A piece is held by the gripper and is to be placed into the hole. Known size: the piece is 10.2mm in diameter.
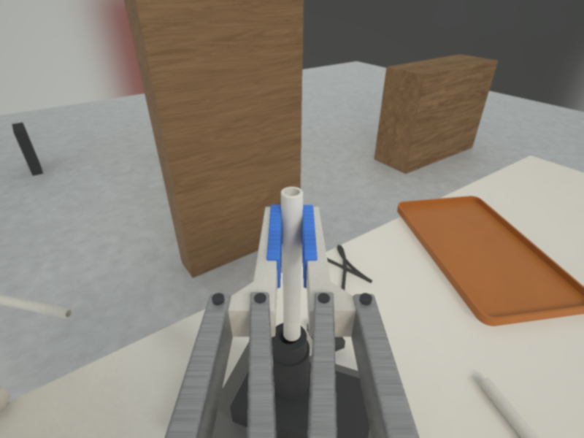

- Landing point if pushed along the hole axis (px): (291, 336)
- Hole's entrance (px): (288, 336)
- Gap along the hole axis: 0.20 cm
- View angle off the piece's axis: 39°
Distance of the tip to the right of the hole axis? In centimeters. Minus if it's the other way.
+0.20
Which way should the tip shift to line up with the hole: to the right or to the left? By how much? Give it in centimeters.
Left, 0.20 cm
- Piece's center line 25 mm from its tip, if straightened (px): (291, 305)
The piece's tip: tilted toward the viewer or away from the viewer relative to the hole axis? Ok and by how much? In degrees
0°
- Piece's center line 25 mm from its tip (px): (291, 305)
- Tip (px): (291, 333)
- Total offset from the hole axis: 0.20 cm
